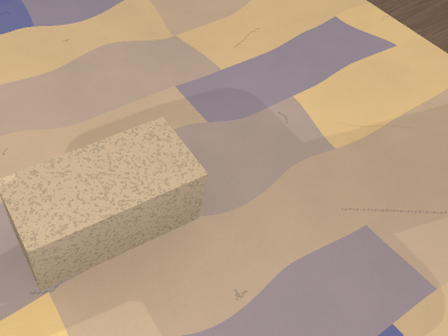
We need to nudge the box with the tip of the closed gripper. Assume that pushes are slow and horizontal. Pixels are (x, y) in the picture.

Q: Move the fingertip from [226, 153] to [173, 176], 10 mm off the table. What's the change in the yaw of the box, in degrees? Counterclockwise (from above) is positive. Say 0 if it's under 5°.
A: 0
